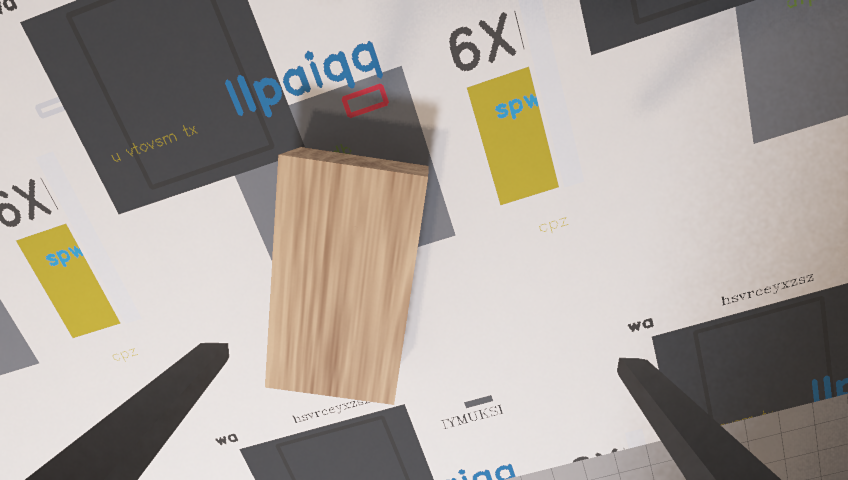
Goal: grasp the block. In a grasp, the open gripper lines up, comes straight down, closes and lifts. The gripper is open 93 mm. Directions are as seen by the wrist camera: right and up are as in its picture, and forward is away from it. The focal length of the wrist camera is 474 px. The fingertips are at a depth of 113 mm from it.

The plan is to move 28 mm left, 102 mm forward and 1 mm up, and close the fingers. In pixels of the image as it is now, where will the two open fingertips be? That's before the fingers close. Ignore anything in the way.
(258, 295) and (463, 303)

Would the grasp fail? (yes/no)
no

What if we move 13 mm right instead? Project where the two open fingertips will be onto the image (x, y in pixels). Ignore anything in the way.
(285, 349) and (674, 364)

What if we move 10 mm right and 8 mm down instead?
(269, 383) and (658, 398)

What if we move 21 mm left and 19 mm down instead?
(141, 427) and (529, 442)

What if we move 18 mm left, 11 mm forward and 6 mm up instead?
(177, 317) and (532, 330)

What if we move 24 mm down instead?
(228, 448) and (617, 463)

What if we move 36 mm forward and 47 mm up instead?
(275, 175) and (571, 185)

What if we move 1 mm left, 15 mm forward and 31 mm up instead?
(248, 220) and (593, 233)

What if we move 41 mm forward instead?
(280, 321) and (566, 331)
